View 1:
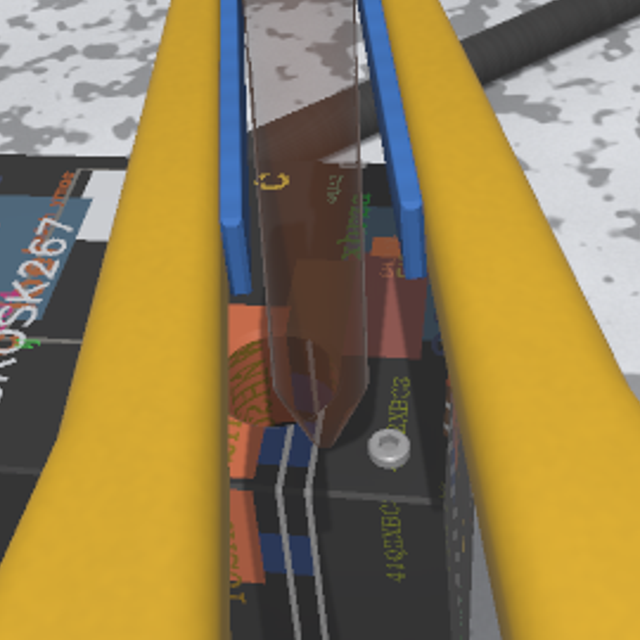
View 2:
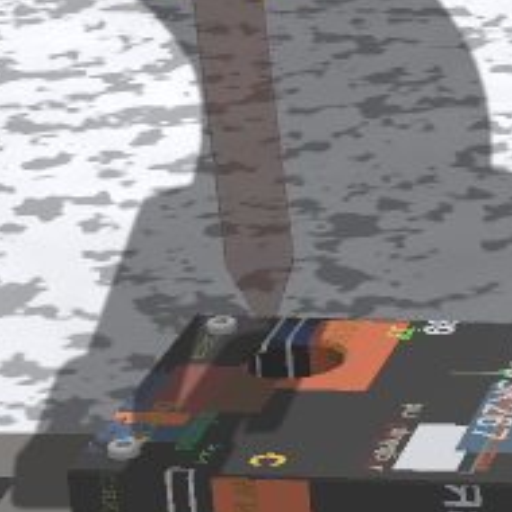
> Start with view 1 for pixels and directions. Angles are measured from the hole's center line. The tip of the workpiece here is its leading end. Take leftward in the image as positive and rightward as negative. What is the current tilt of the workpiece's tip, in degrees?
2°

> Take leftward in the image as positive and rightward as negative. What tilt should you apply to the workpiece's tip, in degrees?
-2°

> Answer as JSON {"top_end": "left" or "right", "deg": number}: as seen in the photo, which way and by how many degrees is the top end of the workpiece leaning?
{"top_end": "right", "deg": 2}

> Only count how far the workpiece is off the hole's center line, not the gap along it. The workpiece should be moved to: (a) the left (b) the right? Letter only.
a

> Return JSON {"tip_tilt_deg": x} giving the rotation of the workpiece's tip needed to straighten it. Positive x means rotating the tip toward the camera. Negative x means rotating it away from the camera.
{"tip_tilt_deg": 2}

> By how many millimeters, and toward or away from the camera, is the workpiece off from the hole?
10.7 mm toward the camera.

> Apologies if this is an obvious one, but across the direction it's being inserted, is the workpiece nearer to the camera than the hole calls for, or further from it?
nearer
